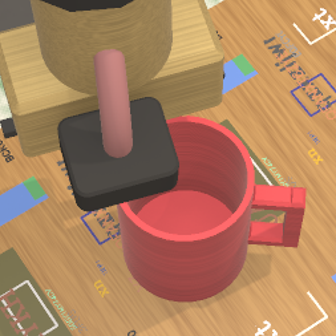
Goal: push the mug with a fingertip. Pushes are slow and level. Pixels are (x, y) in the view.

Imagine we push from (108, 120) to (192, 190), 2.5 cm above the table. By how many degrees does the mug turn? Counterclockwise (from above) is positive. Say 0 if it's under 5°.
-8
